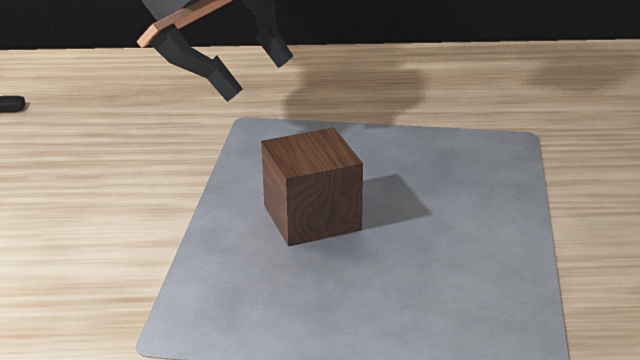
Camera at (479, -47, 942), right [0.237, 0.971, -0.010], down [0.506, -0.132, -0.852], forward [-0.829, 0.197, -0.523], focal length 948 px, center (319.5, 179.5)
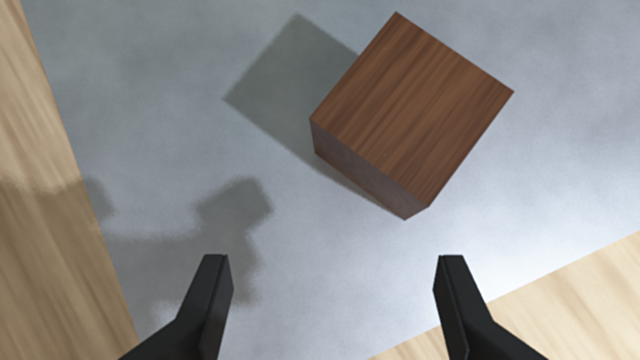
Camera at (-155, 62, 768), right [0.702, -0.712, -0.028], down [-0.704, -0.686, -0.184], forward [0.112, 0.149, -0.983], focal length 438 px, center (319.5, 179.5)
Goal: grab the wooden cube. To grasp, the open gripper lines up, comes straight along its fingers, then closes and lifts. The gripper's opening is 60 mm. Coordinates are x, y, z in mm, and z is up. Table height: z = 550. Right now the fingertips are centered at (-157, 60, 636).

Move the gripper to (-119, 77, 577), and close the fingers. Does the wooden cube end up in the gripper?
No.
